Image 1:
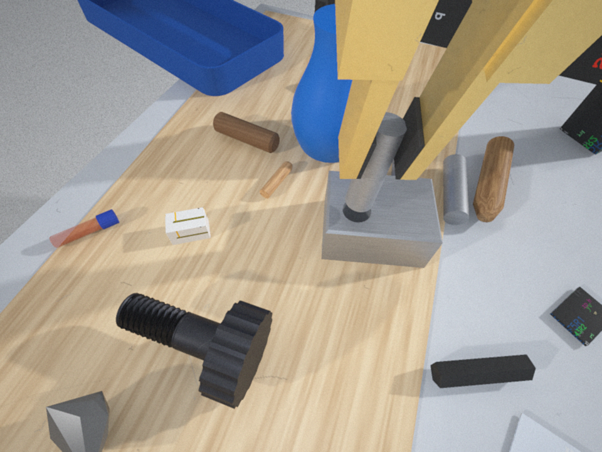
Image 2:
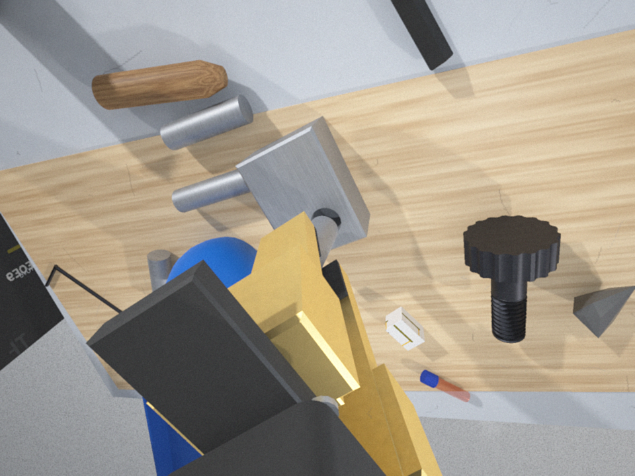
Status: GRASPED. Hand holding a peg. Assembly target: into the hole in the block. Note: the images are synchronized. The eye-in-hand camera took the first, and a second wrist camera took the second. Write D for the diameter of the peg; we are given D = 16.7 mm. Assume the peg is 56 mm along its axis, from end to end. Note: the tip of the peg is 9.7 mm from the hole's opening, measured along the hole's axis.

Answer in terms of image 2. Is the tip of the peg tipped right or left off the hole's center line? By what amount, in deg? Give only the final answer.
Right, 4 deg
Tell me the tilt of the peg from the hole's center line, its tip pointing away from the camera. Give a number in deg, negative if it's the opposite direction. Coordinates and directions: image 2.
+2
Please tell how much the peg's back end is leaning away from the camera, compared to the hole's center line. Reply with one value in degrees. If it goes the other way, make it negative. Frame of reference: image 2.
-2
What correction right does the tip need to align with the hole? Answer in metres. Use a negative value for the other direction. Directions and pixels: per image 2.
-0.0003
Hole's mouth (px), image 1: [356, 210]
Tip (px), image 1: [358, 200]
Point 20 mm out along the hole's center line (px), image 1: [362, 189]
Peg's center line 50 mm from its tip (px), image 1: [385, 134]
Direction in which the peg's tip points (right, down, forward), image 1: [-0.10, 0.55, 0.83]
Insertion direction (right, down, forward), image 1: [-0.03, 0.54, 0.84]
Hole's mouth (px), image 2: [325, 222]
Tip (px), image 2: [323, 230]
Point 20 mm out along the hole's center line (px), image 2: [319, 238]
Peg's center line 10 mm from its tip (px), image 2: [319, 237]
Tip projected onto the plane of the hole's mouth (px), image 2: [326, 222]
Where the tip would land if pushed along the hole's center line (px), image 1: [356, 210]
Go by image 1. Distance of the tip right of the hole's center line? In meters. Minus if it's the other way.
-0.0004
